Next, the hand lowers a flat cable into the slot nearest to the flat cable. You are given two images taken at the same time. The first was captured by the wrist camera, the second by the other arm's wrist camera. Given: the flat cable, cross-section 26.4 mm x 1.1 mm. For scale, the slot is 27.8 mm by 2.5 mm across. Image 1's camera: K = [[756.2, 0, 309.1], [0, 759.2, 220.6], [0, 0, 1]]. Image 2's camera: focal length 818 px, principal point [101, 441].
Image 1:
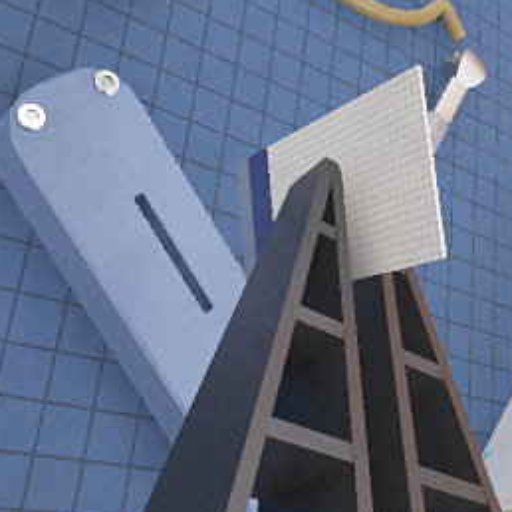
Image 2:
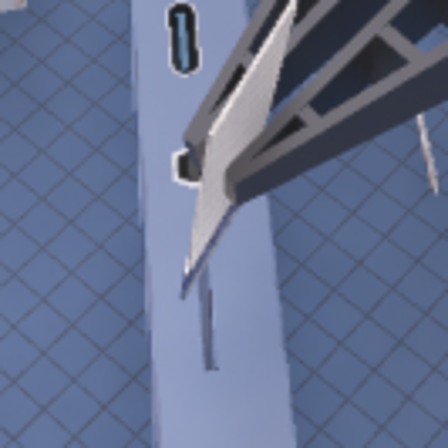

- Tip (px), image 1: [244, 234]
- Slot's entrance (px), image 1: [174, 253]
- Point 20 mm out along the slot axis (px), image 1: [223, 232]
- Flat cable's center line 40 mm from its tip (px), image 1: [393, 173]
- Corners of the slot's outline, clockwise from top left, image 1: [133, 197], [143, 192], [214, 307], [205, 313]
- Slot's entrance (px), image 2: [206, 311]
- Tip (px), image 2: [214, 245]
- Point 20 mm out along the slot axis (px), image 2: [217, 265]
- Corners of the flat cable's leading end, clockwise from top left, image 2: [242, 192], [247, 194], [185, 300], [179, 298]
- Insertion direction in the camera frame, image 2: [0.02, 0.29, 0.96]
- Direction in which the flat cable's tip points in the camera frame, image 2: [0.02, 0.29, 0.96]
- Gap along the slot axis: 24.5 mm
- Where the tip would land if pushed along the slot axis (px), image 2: [201, 303]
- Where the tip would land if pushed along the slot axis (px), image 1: [182, 259]
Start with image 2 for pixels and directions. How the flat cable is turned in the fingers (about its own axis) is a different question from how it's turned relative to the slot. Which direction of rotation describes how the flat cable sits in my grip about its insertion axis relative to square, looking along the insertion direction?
Counterclockwise
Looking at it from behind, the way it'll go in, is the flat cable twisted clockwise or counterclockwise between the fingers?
counterclockwise
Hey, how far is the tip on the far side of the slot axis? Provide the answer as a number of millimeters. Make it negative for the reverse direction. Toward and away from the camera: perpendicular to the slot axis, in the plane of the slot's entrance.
+1.5
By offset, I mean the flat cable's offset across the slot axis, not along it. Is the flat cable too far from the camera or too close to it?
Too far from the camera, by 1.5 mm.
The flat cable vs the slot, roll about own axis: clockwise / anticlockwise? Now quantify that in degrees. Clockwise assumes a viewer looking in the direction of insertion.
Clockwise, 32°
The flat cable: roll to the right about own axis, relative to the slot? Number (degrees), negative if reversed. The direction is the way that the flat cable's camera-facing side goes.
-32
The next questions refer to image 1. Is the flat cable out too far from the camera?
Yes
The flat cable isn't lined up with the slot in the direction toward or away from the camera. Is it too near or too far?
Too far
